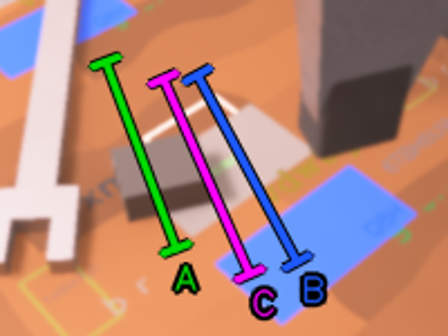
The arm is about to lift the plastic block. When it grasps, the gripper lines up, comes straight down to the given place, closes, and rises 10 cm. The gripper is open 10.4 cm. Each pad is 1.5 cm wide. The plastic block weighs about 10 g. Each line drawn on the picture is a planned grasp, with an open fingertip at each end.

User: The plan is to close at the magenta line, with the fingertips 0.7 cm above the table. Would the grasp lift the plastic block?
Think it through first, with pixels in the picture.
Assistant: Open fingertips: [163, 78] and [249, 274]
Way in: clear.
The fingers overlap it by 0.7 cm from their tips.
Width at the pads: 2.4 cm
Once gripped, the pads press on it head-on.
Weight: about 10 g
Center of mass: [162, 176], 1.4 cm horizontally from the middle of where it's gripped
The pads can hold that.
Answer: Yes
